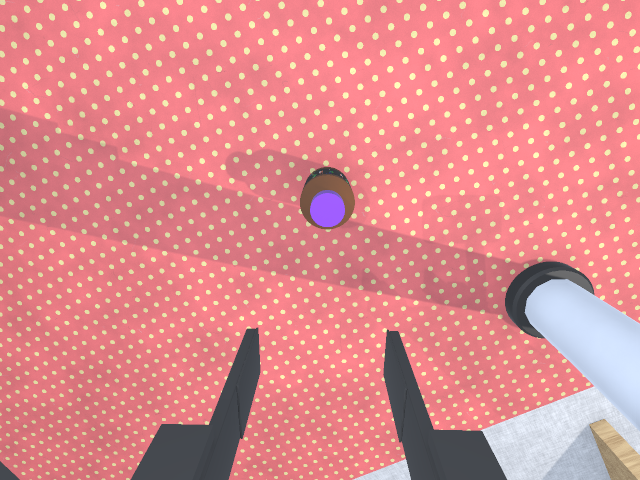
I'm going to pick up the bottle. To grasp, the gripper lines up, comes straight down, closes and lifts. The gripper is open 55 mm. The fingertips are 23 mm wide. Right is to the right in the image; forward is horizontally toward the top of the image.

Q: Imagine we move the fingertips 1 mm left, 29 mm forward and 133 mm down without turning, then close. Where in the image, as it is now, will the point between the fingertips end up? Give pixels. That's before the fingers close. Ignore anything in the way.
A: (323, 214)

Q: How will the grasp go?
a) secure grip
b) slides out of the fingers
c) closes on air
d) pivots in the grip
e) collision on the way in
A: c

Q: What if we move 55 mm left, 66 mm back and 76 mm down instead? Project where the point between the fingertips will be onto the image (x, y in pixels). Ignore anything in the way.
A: (245, 364)

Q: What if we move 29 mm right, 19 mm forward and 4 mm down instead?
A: (390, 309)

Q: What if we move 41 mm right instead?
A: (414, 352)

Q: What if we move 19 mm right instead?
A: (366, 351)

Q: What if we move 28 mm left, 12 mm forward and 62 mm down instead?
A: (276, 270)

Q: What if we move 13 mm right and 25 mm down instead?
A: (348, 321)

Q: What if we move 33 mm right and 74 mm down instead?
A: (374, 281)

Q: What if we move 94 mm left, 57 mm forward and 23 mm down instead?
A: (116, 211)
